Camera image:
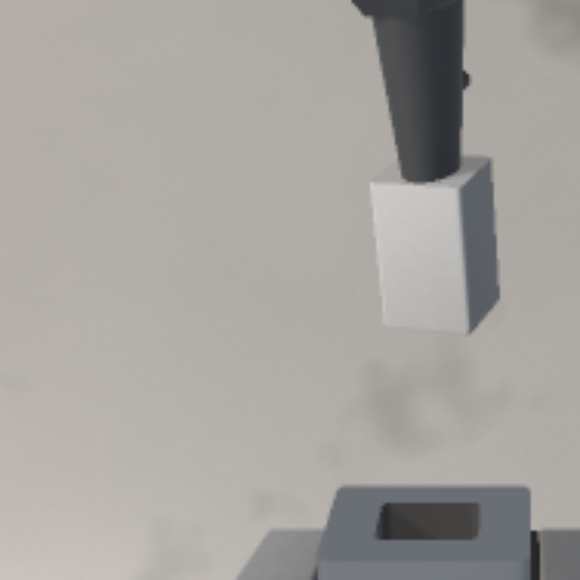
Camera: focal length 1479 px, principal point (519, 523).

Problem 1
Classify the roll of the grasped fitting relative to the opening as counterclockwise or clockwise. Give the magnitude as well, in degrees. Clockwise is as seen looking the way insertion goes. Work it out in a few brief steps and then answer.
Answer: Across its leading end, its midline runs from (400, 310) to (486, 318)
Matched to the opening, that would run from (397, 316) to (489, 312)
So it's rolled about 18° clockwise
Answer: Clockwise, 18 degrees
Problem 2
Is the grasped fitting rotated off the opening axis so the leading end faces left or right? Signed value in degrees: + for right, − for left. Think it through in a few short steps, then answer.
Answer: Leading end at (443, 314)
20 mm back along its center line: (424, 79)
If it were straight, that would be at (438, 71)
The difference has a component of 14.6 px left
At about 12.55 px/mm, that's 14.6 / 12.55 = 1.2 mm
Its back end leans asin(1.2 / 20) = 3° that way, so its leading end points right
Answer: 3
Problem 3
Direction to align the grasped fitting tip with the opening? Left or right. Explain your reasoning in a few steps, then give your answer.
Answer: Leading end at (443, 314), opening at (428, 520)
Gap along the axis ≈ 17.5 mm
Pushed straight in, it lands at (447, 504)
Its miss has a component of 18.5 px right
Scale that way ≈ 11.25 px/mm
Offset = 18.5 / 11.25 = 1.6 mm
Answer: Left
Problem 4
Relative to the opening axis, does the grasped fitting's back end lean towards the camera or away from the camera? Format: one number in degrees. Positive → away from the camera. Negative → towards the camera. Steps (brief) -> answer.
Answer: If it were straight, the grasped fitting would be seen about 76° from end-on
It's seen about 67° from end-on
Its back end leans 76 - 67 = 9° towards the camera, so its leading end points away from the camera
Answer: -9
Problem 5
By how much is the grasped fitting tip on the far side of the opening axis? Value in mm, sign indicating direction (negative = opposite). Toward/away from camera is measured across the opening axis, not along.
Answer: 3.9
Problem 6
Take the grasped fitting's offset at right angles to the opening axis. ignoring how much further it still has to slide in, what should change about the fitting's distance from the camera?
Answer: make it closer
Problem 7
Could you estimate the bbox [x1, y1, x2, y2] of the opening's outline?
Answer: [373, 502, 480, 540]
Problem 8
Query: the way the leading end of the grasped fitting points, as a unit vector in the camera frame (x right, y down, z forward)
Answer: [0.05, 0.85, 0.52]
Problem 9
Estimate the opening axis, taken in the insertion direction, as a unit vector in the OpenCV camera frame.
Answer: [0.00, 0.93, 0.37]
